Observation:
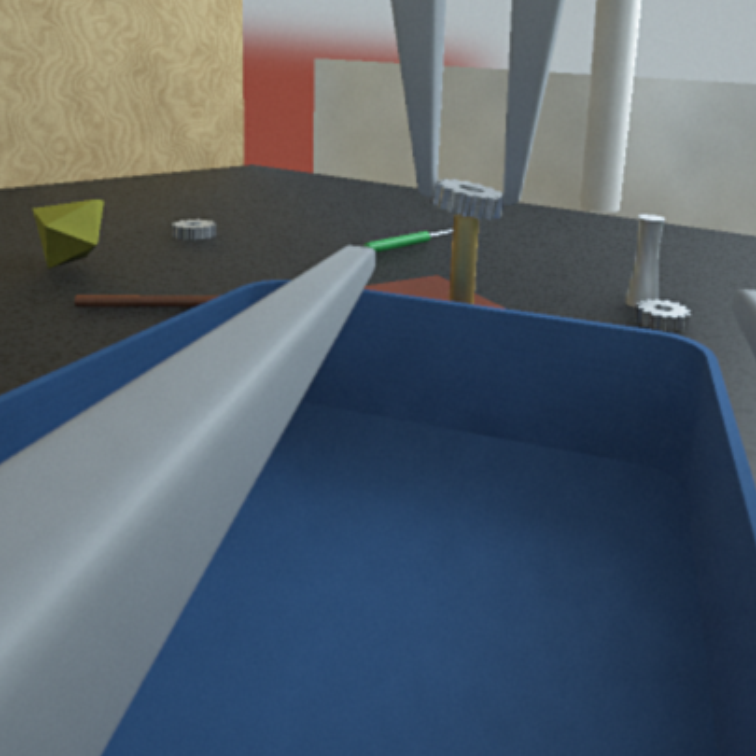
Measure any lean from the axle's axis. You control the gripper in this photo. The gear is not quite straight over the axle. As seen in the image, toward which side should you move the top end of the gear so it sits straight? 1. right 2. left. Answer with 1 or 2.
2
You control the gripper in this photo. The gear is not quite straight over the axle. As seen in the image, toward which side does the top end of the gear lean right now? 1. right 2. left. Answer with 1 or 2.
1
